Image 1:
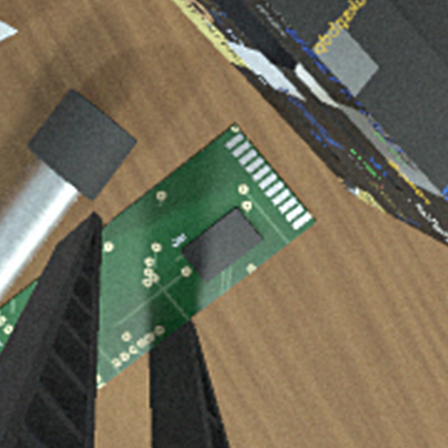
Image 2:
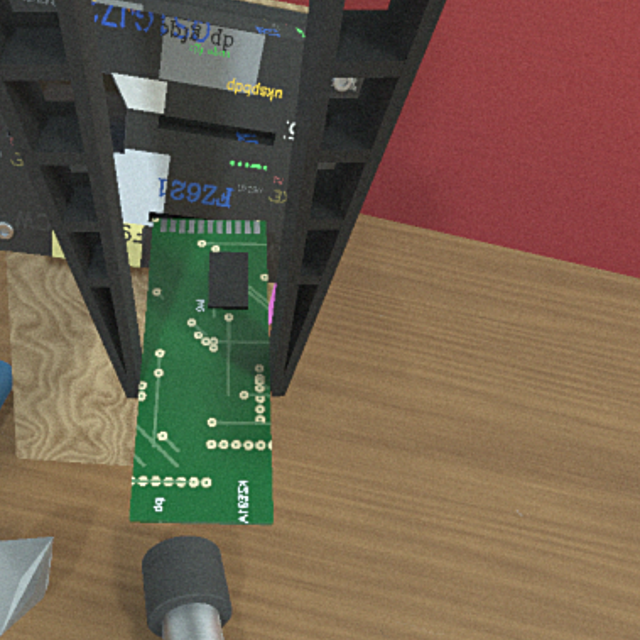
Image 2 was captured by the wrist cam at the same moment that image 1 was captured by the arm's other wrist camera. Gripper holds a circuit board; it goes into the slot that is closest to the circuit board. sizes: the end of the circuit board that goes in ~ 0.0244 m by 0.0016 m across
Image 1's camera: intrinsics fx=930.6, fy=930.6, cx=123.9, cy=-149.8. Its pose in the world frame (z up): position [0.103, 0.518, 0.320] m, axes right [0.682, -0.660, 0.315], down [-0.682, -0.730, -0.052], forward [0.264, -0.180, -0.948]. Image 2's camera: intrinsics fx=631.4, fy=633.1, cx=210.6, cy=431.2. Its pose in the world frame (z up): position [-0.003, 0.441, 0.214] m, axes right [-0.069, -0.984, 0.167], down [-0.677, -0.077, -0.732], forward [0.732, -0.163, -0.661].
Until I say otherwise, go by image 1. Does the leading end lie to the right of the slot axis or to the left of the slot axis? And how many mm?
2.9 mm right
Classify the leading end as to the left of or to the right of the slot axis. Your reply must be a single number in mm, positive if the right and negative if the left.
2.9
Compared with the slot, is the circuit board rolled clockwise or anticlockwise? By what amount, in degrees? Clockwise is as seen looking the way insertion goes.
10 degrees anticlockwise
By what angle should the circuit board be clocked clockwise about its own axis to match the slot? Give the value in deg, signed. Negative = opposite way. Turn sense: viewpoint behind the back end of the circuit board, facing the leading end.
10
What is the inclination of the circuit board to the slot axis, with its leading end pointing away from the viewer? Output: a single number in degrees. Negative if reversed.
-18
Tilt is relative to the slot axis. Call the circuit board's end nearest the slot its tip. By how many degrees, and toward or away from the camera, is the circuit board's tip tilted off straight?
18 degrees, toward the camera.
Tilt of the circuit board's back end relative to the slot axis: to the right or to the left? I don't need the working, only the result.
left
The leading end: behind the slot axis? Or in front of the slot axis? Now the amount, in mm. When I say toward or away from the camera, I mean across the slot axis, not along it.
5.1 mm in front
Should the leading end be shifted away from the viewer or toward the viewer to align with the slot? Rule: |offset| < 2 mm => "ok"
away
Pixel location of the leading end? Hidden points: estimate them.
(275, 171)
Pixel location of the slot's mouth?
(299, 118)
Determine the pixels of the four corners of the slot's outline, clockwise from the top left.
(256, 73), (262, 76), (342, 162), (335, 158)
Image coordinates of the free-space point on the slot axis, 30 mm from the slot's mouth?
(201, 235)
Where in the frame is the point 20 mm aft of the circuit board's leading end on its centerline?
(195, 234)
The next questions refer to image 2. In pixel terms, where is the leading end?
(209, 221)
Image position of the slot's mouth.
(202, 223)
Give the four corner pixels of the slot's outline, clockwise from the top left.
(149, 211), (255, 225), (253, 236), (147, 222)
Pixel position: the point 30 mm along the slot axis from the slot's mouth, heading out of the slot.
(210, 288)
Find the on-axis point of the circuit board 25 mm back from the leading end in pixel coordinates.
(206, 315)
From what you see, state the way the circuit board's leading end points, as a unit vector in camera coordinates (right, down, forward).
[0.02, -0.89, 0.45]
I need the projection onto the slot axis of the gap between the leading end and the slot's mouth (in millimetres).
11.9
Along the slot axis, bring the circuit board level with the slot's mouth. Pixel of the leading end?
(206, 199)
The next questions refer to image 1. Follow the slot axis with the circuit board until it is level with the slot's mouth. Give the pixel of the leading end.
(314, 124)
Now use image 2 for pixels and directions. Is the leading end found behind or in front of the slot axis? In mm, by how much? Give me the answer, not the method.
5.7 mm in front
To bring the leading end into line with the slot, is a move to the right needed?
no
